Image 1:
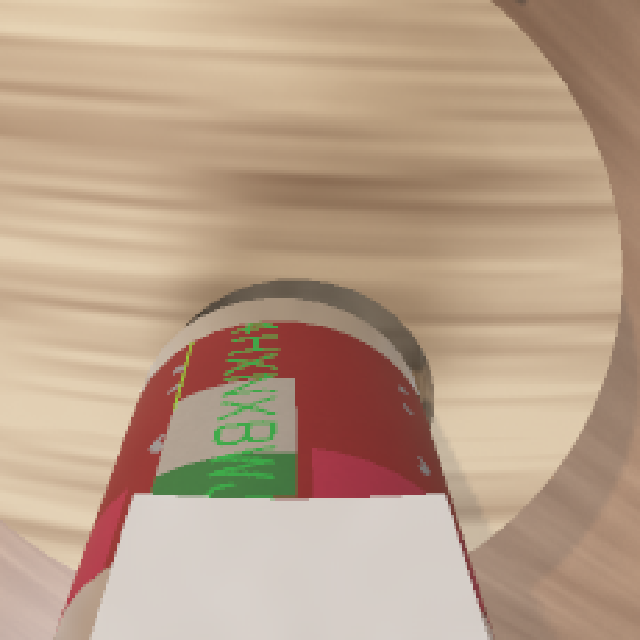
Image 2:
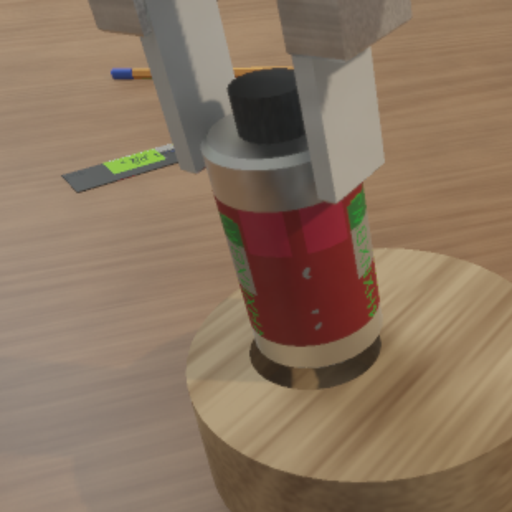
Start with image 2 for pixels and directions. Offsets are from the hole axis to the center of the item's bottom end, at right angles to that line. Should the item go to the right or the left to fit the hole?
It should go to the left.
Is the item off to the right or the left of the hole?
It's off to the right.
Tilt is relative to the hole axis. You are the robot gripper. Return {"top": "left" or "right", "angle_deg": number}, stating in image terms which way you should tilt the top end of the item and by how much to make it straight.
{"top": "right", "angle_deg": 4}
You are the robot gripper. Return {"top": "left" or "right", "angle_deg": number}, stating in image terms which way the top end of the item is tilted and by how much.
{"top": "left", "angle_deg": 4}
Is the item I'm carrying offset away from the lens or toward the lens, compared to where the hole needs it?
It's offset away from the lens.
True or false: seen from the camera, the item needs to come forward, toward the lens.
True
